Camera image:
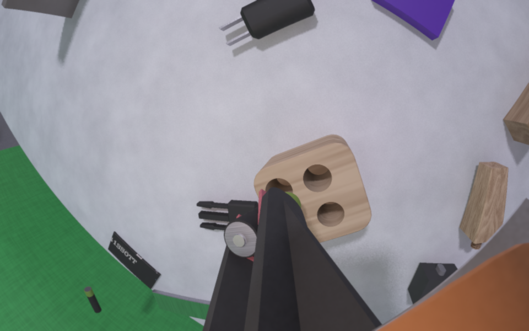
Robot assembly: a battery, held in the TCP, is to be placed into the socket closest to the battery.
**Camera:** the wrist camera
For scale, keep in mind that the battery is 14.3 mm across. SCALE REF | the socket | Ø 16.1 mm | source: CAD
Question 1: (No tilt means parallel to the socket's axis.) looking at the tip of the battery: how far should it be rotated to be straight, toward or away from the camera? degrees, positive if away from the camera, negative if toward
-4°
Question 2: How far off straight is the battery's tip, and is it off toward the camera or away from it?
4°, away from the camera
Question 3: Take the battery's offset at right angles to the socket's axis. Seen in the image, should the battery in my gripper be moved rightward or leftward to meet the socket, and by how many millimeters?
Leftward, 7.5 mm
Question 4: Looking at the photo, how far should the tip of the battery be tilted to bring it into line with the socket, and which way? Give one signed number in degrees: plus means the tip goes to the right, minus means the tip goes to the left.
-14°
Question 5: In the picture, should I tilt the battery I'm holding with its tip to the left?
Yes
